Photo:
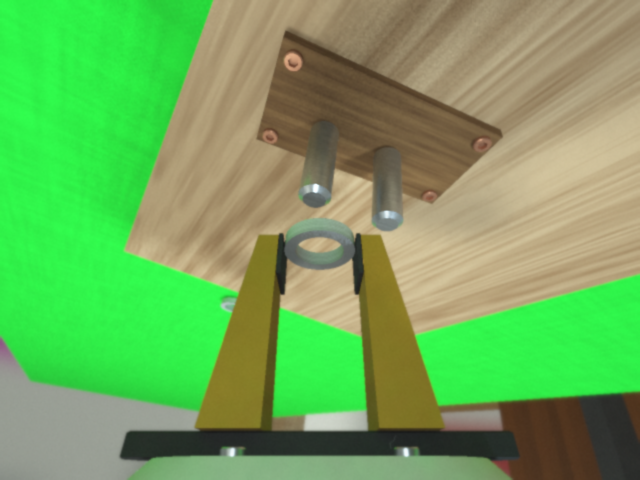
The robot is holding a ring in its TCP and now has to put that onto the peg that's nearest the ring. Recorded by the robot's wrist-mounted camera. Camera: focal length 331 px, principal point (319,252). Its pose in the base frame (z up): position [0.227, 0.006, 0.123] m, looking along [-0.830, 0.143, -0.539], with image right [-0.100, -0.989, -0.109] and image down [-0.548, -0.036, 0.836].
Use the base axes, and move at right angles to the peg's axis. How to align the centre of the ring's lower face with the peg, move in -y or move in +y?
+y

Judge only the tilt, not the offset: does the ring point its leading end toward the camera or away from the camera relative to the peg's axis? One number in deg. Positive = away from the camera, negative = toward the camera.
2

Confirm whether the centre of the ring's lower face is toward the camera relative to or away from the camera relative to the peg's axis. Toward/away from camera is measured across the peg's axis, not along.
Away

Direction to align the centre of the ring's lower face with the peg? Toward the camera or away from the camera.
Toward

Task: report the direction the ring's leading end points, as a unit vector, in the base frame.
[-0.01, 0.11, -0.99]

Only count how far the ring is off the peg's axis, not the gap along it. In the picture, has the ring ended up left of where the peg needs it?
No

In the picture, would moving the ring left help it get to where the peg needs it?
Yes

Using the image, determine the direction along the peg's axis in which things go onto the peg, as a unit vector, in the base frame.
[0.00, 0.00, -1.00]

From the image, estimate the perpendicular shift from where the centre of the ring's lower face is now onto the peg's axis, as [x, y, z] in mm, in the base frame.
[7.3, 2.6, 0.0]
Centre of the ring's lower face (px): (319,239)
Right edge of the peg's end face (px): (325,201)
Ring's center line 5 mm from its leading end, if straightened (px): (318,251)
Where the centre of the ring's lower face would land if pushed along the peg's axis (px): (323,213)
